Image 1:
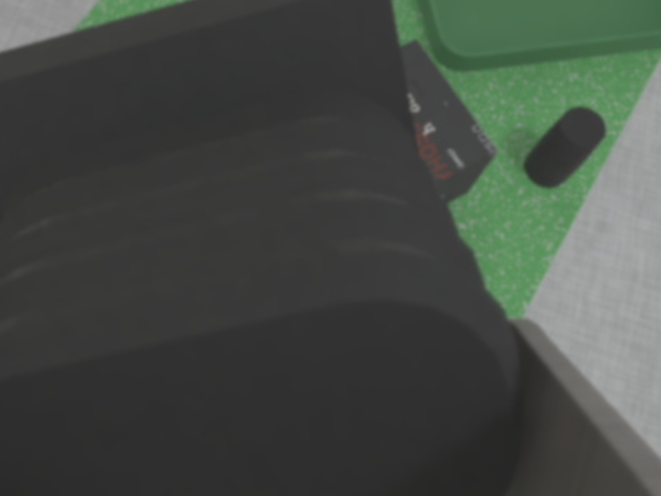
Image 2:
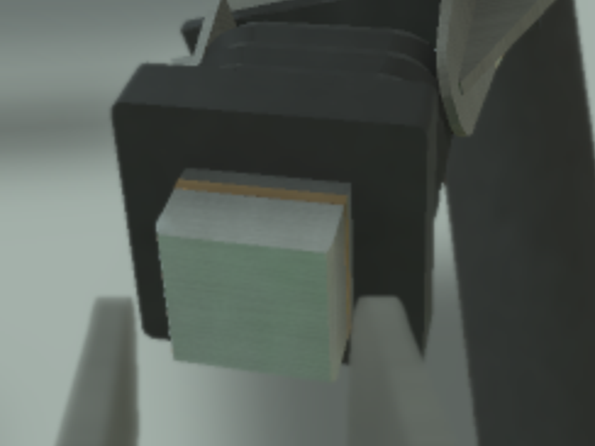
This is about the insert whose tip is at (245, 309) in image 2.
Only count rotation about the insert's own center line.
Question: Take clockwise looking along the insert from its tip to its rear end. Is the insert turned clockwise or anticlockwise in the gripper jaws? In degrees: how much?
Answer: clockwise, 16°
